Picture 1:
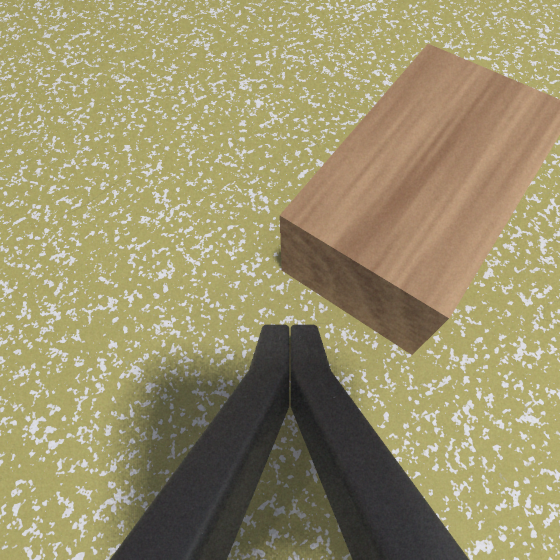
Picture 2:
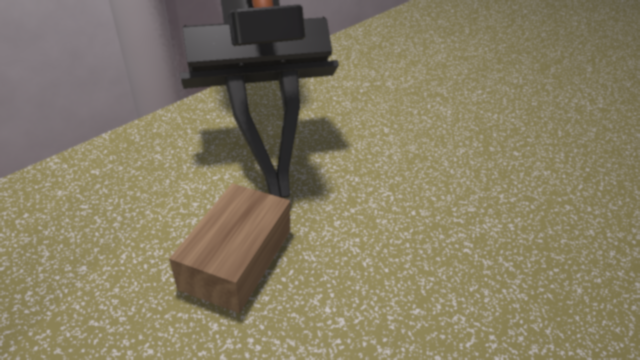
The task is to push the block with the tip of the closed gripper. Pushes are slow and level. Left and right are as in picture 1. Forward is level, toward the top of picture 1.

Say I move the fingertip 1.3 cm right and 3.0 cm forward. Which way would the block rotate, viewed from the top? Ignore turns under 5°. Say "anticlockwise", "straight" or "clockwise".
clockwise

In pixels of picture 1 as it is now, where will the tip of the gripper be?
(331, 252)
